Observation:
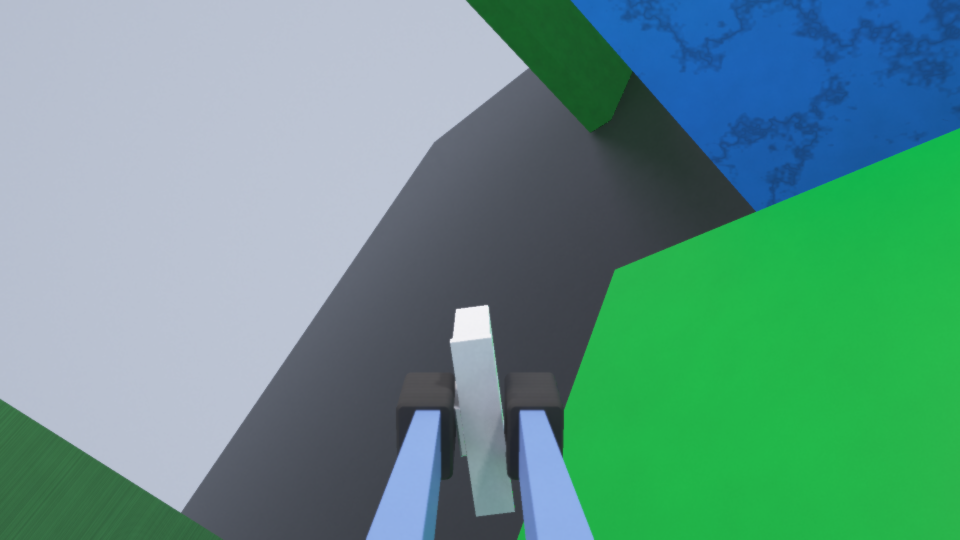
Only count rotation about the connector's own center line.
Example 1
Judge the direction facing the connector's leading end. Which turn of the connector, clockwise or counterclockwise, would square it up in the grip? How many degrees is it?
8 degrees counterclockwise
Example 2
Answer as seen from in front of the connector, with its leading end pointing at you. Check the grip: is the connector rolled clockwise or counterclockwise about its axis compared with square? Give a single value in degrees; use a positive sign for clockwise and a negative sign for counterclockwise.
+8
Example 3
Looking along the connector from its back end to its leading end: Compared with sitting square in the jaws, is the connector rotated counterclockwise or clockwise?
counterclockwise
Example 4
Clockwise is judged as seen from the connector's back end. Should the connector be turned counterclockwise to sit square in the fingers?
no
